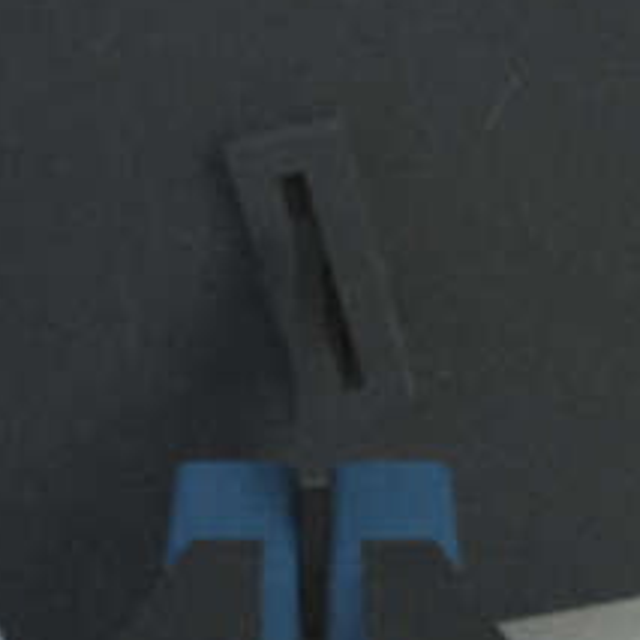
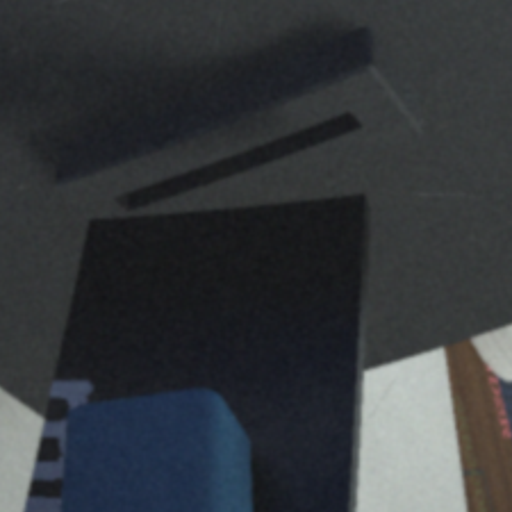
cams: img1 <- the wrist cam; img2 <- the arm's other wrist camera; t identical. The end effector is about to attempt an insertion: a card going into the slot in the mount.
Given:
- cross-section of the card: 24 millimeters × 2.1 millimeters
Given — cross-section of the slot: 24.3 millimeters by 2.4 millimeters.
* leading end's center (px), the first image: (308, 326)
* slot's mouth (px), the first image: (323, 286)
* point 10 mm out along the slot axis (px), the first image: (323, 348)
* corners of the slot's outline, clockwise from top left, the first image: (276, 176), (302, 170), (366, 387), (341, 392)
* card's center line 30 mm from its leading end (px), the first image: (313, 579)
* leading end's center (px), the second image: (226, 214)
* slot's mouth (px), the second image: (233, 165)
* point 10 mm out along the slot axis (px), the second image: (230, 256)
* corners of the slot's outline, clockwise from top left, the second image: (112, 197), (350, 111), (363, 127), (126, 212)
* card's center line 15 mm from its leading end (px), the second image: (205, 369)
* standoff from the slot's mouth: 6.5 mm
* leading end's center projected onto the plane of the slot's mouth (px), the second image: (228, 156)
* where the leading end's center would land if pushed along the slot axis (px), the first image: (309, 286)
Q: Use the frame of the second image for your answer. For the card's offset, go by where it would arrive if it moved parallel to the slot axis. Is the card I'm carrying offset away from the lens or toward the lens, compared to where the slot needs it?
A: It's offset toward the lens.
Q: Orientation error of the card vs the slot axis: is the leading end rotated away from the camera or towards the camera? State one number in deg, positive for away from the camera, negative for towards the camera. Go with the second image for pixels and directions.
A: -2
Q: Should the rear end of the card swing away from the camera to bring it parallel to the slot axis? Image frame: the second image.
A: no
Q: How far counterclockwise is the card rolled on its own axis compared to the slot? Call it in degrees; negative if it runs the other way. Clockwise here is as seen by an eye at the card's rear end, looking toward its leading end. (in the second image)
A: -14
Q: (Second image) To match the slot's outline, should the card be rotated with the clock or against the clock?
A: against
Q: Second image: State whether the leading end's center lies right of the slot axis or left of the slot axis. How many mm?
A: left, 0.4 mm
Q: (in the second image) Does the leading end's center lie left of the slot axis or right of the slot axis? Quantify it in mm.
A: left, 0.4 mm
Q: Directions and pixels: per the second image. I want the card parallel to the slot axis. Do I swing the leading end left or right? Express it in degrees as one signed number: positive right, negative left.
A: -4
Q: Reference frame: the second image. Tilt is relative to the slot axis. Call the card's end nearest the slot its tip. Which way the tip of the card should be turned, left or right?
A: It should be turned to the left.
